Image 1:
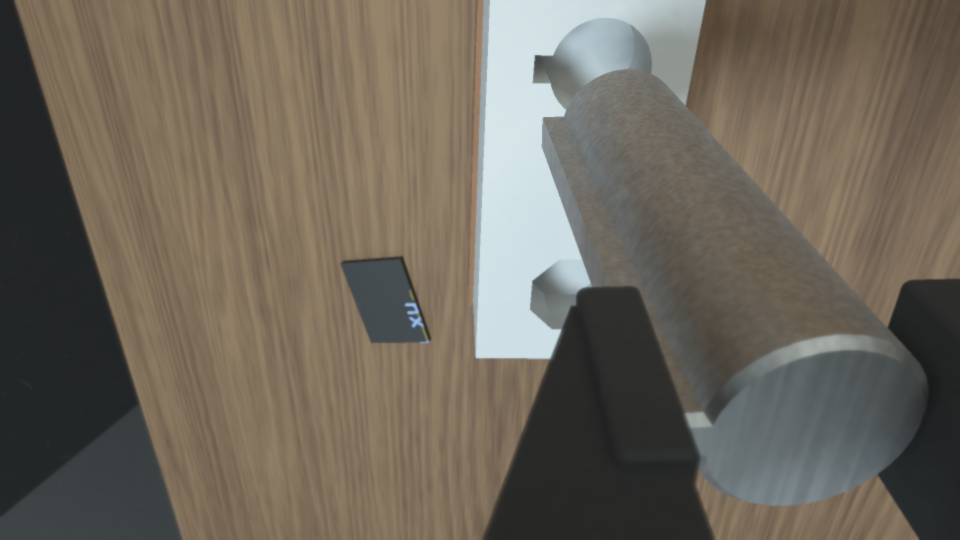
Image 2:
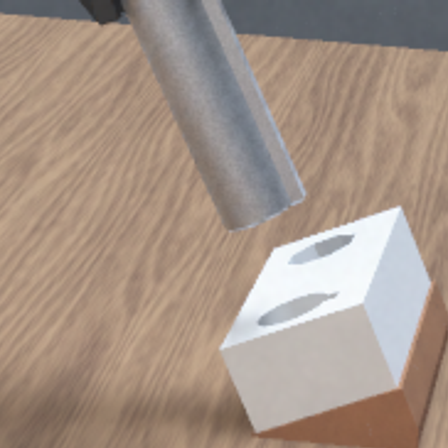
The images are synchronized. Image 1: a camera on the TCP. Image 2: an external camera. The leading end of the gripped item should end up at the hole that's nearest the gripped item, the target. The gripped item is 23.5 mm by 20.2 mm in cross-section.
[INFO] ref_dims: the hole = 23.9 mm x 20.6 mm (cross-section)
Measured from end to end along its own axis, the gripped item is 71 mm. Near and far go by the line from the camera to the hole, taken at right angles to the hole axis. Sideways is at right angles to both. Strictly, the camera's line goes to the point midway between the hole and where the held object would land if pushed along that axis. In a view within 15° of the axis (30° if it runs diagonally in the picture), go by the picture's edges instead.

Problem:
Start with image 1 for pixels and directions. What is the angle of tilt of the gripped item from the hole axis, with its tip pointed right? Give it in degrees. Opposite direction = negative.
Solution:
-1
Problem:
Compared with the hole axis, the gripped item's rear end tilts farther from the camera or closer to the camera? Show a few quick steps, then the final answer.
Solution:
Tip at (619, 126)
50 mm back along its center line: (724, 293)
If it were straight, that would be at (711, 287)
The difference has a component of 12.0 px farther from the camera
At about 7.18 px/mm, that's 12.0 / 7.18 = 1.7 mm
Its rear end leans asin(1.7 / 50) = 2° that way, so its tip points closer to the camera
Final answer: Farther
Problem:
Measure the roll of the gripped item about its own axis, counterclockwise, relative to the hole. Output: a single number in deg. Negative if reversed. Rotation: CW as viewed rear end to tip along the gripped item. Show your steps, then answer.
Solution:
Across its tip, its midline runs from (555, 129) to (682, 123)
Matched to the hole, that would run from (556, 126) to (681, 127)
So it's rolled about 3° counterclockwise
Final answer: +3
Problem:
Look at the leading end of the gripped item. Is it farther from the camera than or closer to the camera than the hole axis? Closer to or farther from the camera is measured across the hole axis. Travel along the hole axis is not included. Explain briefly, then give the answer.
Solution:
Image 1: tip at (619, 126), hole at (600, 71)
Image 2: tip at (261, 216), hole at (292, 309)
Let g be the gap along the axis, d the offset away from image 1's camera, and s the offset to the right in image 1
s ≈ -2.3 mm
In image 1 it looks 9.5 mm out along the axis: 0.33 g + 0.94 d + 0.02 s = 9.5
In image 2 it looks 26.0 mm out along the axis: 0.97 g + 0.23 d - 0.09 s = 26.0
Solving: g = 26.4 mm, d = 0.9 mm
Final answer: Farther
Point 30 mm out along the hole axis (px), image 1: (633, 123)
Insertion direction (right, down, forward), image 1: [-0.03, -0.53, 0.85]
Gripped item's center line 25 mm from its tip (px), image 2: (221, 130)
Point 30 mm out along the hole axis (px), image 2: (249, 208)
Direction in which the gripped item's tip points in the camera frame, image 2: [0.37, 0.85, 0.37]
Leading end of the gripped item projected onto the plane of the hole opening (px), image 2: (298, 305)
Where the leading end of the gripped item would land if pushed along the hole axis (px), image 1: (592, 80)
